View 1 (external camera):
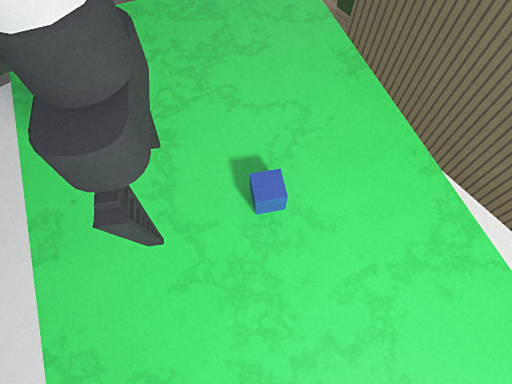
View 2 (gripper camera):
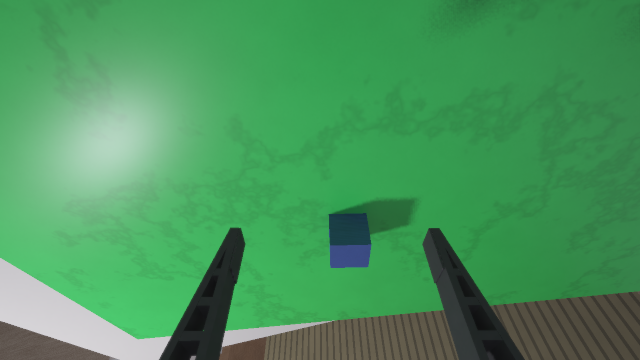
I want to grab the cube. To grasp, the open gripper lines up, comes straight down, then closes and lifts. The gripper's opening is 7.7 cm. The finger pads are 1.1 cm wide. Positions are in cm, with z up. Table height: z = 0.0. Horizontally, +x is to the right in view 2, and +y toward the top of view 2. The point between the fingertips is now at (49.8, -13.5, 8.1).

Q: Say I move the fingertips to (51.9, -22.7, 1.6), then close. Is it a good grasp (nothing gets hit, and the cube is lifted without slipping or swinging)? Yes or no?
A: Yes

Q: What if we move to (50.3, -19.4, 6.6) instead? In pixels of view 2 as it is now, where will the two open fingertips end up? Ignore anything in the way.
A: (274, 277) and (404, 277)

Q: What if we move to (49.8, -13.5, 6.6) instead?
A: (249, 209) and (416, 209)

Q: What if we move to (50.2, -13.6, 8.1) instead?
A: (254, 238) and (434, 238)

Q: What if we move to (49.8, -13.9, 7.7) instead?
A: (246, 234) and (421, 234)

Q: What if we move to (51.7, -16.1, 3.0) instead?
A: (298, 194) and (424, 194)
